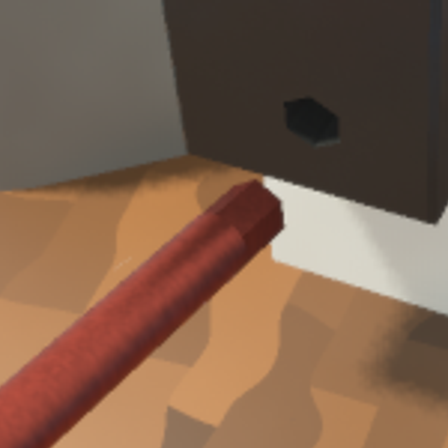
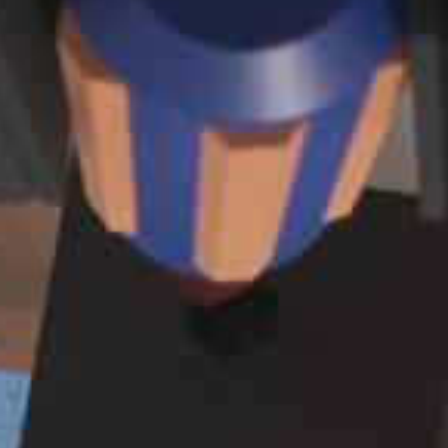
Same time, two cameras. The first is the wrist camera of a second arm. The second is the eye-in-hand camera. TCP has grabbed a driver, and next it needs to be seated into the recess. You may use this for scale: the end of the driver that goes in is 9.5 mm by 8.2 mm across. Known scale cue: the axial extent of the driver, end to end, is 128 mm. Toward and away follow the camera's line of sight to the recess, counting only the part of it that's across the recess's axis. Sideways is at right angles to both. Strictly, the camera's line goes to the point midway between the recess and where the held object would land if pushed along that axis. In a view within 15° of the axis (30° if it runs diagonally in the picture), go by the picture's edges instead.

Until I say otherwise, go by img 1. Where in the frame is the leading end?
(261, 205)
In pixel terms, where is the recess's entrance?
(312, 122)
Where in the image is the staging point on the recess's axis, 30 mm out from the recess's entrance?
(217, 261)
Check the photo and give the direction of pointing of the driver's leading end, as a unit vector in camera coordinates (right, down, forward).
[0.57, -0.55, 0.61]
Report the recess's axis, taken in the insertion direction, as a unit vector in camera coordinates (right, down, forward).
[0.44, -0.69, 0.57]
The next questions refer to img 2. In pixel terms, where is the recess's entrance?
(233, 313)
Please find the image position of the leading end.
(208, 260)
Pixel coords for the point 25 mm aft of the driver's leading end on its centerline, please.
(212, 221)
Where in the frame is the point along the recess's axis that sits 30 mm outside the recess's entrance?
(201, 223)
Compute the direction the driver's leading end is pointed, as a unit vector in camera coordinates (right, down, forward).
[-0.07, -0.05, 1.00]
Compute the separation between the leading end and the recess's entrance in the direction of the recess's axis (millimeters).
18.0
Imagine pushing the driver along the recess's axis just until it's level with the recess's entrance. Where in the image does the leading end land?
(226, 311)
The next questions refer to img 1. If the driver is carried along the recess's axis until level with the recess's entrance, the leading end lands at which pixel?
(316, 124)
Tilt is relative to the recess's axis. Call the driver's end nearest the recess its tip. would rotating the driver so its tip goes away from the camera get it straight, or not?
no
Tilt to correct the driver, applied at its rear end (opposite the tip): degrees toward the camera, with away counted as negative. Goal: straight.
-3°
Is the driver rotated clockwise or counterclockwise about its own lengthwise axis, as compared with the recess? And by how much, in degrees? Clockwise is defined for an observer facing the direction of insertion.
7 deg counterclockwise
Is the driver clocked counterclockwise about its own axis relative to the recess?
yes
